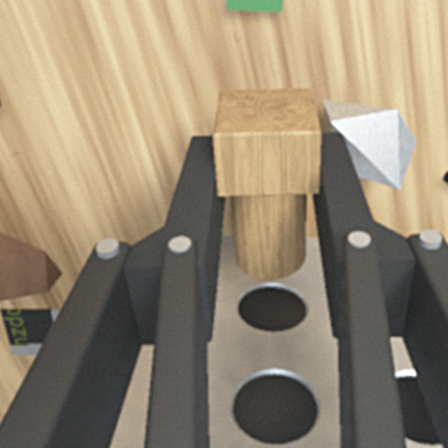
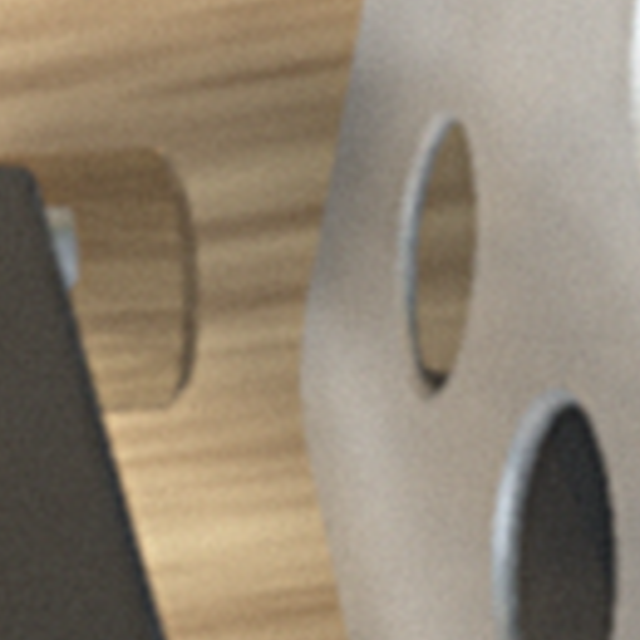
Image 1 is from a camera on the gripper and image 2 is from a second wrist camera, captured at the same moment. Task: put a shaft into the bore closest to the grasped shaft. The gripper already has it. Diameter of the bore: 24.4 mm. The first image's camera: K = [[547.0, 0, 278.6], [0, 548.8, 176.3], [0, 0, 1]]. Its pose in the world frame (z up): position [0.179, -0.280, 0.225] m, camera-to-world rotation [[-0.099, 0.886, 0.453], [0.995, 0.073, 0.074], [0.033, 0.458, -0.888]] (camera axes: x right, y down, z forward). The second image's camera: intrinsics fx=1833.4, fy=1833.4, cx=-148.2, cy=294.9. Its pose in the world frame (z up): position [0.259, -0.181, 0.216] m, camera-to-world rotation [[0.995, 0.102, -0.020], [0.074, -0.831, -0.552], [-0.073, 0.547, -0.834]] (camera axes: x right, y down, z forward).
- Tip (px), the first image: (270, 258)
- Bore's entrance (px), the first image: (272, 305)
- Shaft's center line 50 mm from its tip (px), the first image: (266, 122)
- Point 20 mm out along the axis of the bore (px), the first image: (274, 259)
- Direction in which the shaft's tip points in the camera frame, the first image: [0.01, 0.84, 0.55]
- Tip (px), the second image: (177, 277)
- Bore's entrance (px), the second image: (433, 255)
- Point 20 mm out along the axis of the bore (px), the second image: (207, 242)
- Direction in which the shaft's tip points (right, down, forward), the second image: [1.00, -0.05, 0.00]
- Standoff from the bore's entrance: 23 mm
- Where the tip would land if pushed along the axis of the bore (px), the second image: (437, 292)
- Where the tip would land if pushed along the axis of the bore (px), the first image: (267, 312)
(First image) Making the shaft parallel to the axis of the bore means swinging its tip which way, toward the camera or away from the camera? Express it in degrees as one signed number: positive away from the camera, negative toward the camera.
-6.2
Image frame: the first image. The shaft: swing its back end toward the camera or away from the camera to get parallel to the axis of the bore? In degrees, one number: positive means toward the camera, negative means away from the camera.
-6.2
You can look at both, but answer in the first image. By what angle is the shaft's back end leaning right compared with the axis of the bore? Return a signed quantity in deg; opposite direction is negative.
-3.2
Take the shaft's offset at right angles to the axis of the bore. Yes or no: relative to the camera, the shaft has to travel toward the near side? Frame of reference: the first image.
No
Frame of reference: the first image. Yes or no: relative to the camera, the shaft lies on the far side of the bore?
No
